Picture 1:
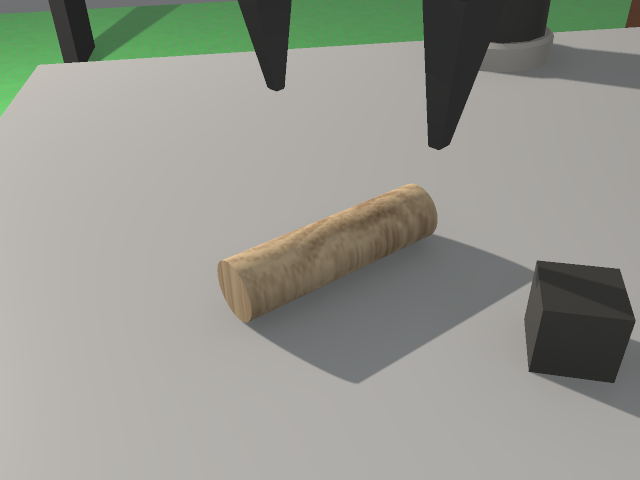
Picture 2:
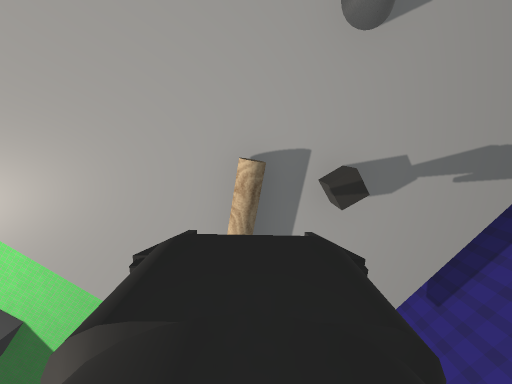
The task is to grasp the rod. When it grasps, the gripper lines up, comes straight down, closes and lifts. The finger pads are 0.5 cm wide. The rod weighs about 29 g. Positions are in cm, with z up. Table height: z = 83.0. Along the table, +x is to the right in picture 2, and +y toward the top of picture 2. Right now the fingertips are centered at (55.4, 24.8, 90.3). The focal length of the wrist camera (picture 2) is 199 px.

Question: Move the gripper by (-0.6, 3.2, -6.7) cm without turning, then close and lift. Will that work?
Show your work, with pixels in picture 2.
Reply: Open fingertips: (207, 173) and (282, 174)
Their height above the table: 0.6 cm
Way in: clear.
The fingers overlap it by 2.0 cm from their tips.
Width at the pads: 2.5 cm
Once gripped, the pads press on it about 5° from head-on.
Weight: about 29 g
Center of mass: (244, 208), 3.3 cm horizontally from the middle of where it's gripped
The pads can hold that.
Answer: Yes.

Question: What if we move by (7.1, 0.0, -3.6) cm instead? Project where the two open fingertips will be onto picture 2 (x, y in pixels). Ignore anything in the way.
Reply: (291, 214) and (375, 216)

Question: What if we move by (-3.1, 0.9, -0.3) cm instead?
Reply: (151, 218) and (259, 220)

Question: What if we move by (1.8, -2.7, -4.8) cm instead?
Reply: (232, 238) and (309, 239)

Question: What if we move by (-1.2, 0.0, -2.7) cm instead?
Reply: (190, 218) and (281, 220)
